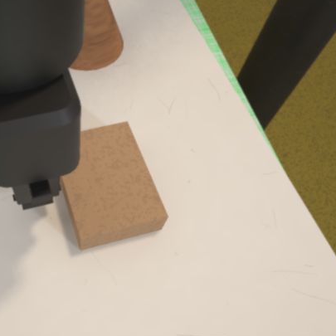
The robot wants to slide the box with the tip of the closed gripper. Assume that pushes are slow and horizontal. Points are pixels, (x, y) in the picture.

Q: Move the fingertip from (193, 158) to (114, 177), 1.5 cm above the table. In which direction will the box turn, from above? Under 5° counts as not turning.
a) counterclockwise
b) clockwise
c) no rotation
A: c
